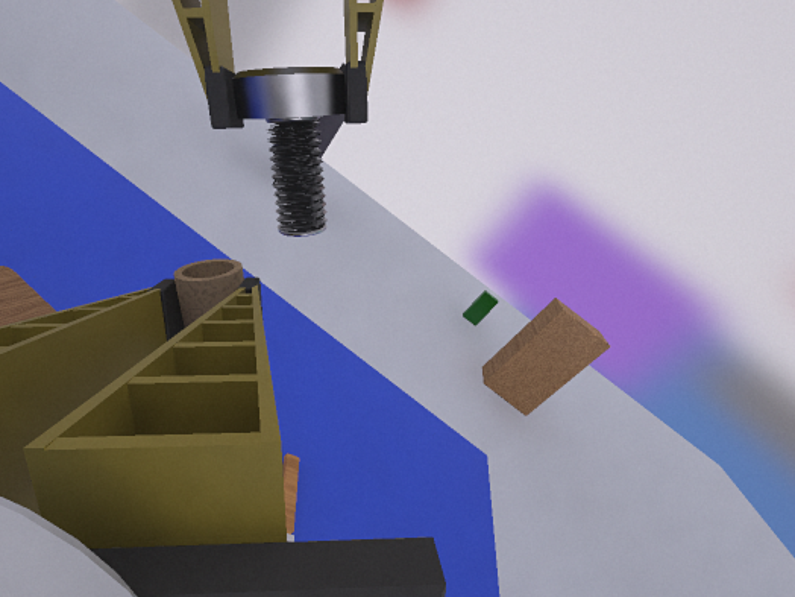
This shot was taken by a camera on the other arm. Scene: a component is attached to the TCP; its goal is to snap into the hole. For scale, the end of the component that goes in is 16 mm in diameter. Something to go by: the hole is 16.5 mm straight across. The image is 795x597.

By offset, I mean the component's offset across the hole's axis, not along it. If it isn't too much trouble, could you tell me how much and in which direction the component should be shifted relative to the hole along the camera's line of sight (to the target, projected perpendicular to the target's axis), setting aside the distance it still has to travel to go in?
8 mm away from the camera
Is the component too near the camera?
Yes
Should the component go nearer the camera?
No
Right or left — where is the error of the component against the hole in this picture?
Right
